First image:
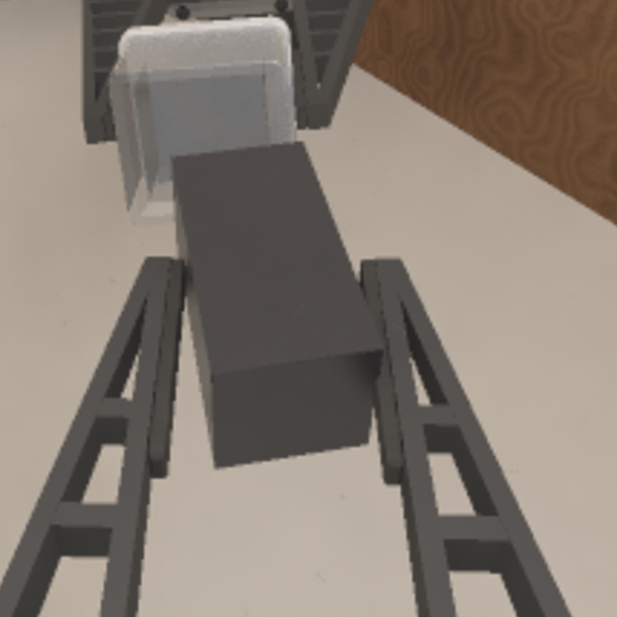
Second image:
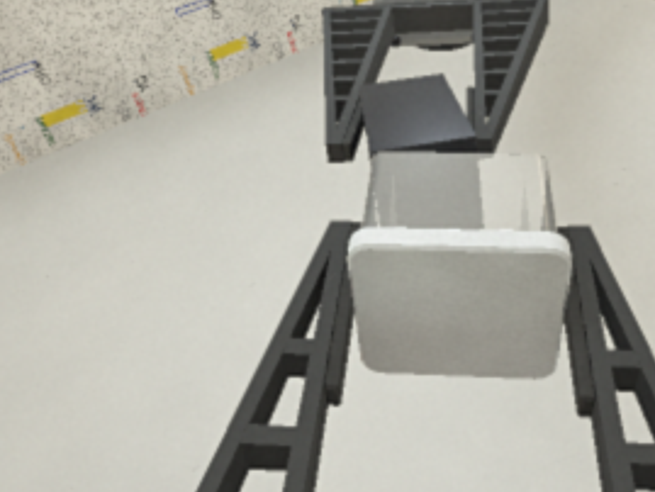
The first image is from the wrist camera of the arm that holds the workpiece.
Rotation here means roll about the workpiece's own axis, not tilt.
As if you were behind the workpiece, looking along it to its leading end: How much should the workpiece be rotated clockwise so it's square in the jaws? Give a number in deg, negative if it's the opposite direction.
-2

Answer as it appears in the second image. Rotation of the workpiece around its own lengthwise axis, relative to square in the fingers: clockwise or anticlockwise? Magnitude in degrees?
anticlockwise, 2°

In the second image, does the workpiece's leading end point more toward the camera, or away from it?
toward

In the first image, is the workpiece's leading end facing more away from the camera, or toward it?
away
